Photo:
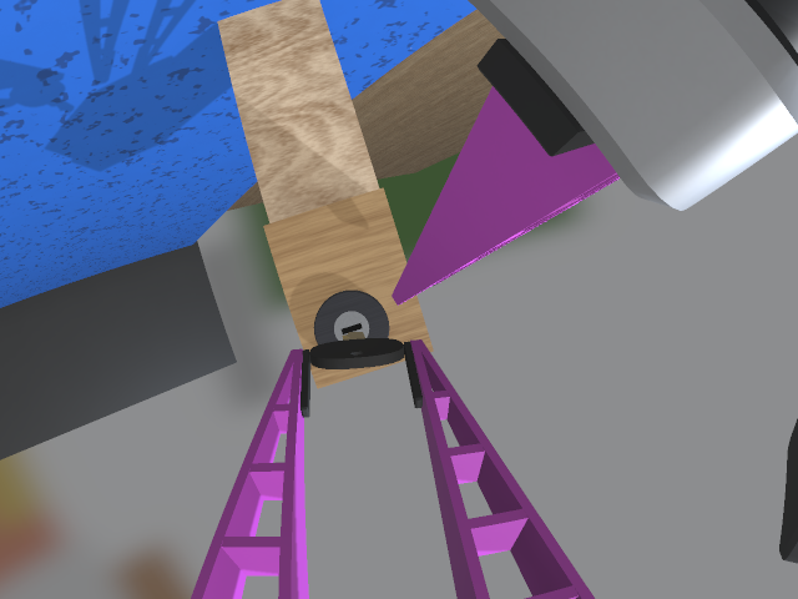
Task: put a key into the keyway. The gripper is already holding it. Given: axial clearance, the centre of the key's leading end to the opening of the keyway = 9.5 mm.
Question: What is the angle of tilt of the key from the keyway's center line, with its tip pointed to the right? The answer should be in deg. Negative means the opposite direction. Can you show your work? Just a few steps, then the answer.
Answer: Tip at (352, 334)
30 mm back along its center line: (356, 351)
If it were straight, that would be at (353, 351)
The difference has a component of 3.5 px to the right
At about 3.36 px/mm, that's 3.5 / 3.36 = 1.0 mm
Its rear end leans asin(1.0 / 30) = 2° that way, so its tip points to the left
So: -2
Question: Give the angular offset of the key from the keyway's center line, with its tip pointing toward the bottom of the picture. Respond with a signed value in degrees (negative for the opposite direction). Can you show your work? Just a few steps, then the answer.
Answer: Tip at (352, 334)
30 mm back along its center line: (356, 351)
If it were straight, that would be at (353, 351)
The difference has a component of 0.2 px toward the top of the picture
At about 3.29 px/mm, that's 0.2 / 3.29 = 0.1 mm
Its rear end leans asin(0.1 / 30) = 0° that way
So: 0
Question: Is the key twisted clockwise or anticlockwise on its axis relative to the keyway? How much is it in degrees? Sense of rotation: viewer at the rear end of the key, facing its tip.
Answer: 14° clockwise
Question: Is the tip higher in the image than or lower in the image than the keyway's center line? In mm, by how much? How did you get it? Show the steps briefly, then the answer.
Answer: Tip at (352, 334), keyway at (351, 328)
Gap along the axis ≈ 9.5 mm
Pushed straight in, it lands at (352, 330)
Its miss has a component of 1.6 px toward the bottom of the picture
Scale that way ≈ 2.57 px/mm
Offset = 1.6 / 2.57 = 0.6 mm
So: 0.6 mm lower
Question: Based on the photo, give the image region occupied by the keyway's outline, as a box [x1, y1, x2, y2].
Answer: [340, 322, 362, 334]
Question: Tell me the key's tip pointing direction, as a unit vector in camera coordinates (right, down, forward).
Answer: [-0.14, -0.09, 0.99]
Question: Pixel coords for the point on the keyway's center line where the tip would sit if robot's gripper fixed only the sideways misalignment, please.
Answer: (351, 332)
